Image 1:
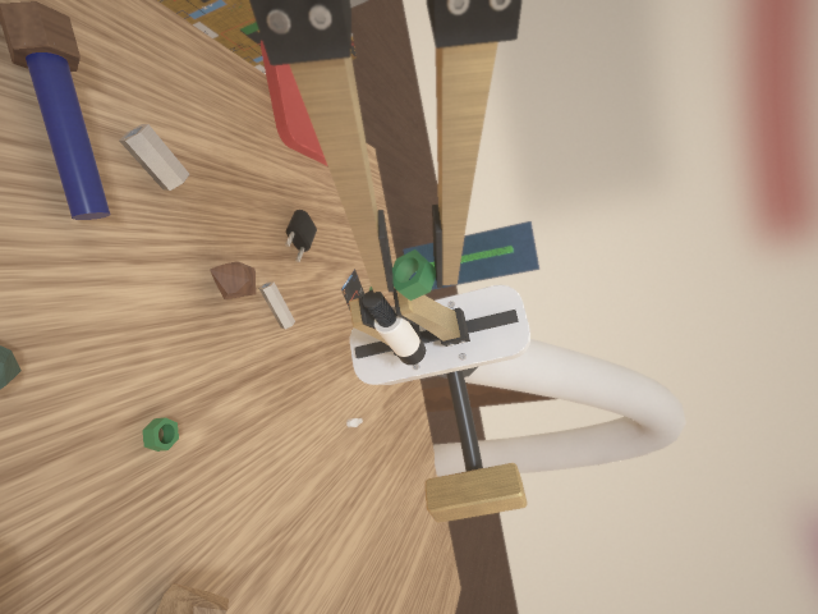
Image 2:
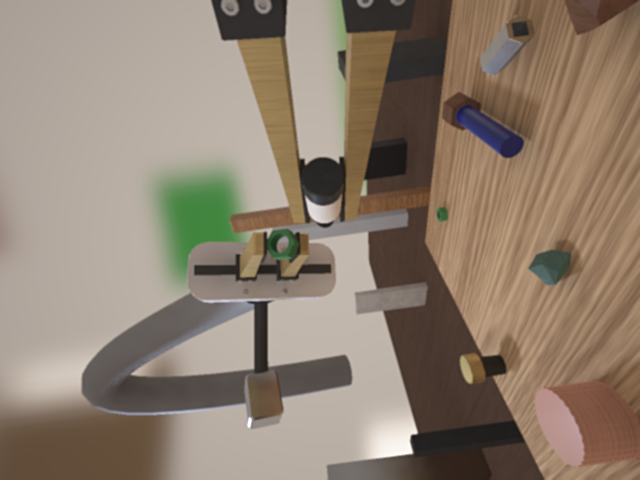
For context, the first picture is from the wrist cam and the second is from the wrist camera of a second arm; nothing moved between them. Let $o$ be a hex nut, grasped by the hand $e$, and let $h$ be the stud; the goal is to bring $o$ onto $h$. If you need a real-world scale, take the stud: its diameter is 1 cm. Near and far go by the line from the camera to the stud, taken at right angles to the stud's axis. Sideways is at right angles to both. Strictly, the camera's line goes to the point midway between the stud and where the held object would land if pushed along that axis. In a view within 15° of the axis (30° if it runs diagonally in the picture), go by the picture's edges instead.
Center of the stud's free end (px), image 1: (371, 297)
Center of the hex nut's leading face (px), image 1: (419, 280)
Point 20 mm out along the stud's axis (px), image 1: (352, 271)
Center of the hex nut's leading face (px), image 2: (279, 243)
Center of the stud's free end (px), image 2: (324, 219)
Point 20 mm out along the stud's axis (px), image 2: (325, 228)
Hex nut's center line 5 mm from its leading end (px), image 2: (283, 244)
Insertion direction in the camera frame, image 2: [-0.03, -0.21, -0.98]
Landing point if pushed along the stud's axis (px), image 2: (275, 237)
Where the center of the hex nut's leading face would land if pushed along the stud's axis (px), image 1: (429, 299)
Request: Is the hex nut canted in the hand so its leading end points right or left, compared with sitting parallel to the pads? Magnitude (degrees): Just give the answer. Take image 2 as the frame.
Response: Left, 31 deg
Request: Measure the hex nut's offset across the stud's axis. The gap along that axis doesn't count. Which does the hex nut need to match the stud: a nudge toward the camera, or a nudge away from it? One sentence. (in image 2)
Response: It needs a nudge away from the camera.
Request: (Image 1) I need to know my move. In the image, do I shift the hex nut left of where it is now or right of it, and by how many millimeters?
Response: Left of it, 20.6 mm
